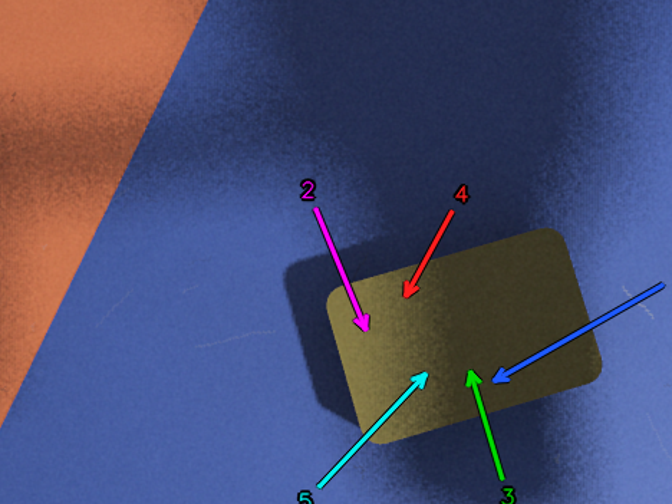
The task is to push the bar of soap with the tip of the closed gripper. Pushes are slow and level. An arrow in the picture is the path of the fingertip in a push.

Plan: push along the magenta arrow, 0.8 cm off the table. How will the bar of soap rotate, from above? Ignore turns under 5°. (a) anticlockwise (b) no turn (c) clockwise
a
